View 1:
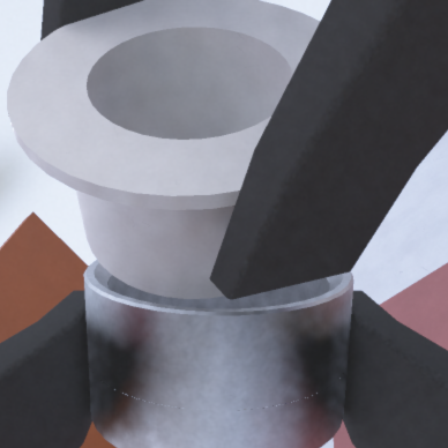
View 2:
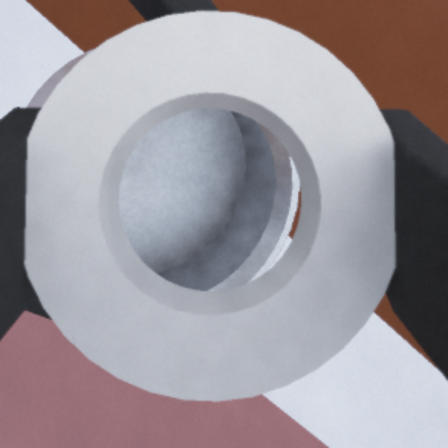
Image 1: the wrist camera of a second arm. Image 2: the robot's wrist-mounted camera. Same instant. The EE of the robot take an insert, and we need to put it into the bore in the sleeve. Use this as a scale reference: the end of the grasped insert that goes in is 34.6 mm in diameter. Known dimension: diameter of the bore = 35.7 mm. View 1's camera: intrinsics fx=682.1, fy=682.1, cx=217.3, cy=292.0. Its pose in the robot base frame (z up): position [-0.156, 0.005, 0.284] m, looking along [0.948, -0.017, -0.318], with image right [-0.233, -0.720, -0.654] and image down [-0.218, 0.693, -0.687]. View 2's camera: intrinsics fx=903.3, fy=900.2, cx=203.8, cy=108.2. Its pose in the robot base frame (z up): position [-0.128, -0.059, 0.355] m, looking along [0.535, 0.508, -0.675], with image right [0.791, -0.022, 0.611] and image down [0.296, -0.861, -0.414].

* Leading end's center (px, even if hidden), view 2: [209, 199]
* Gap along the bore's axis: 9 mm
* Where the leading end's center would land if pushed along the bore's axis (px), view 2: [186, 180]
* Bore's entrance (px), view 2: [180, 203]
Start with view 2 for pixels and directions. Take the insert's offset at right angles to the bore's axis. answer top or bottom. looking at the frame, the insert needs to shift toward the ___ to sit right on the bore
bottom
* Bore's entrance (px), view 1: [218, 268]
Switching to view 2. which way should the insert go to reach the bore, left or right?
left
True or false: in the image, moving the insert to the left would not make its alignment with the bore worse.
True
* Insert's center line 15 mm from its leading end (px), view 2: [209, 201]
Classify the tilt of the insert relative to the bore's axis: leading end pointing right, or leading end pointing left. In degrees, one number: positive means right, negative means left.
22.5
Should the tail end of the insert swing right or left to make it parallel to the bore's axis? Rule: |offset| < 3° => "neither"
Right
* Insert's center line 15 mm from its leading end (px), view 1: [192, 134]
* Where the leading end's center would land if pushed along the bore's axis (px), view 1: [196, 270]
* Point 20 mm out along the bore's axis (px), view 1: [220, 142]
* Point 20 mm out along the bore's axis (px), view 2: [235, 252]
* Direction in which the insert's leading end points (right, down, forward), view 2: [0.01, 0.08, 1.00]
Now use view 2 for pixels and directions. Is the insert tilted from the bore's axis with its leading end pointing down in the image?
Yes
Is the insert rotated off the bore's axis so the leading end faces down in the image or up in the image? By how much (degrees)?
Down, 19.8°
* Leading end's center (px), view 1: [196, 215]
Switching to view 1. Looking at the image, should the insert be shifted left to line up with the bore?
No
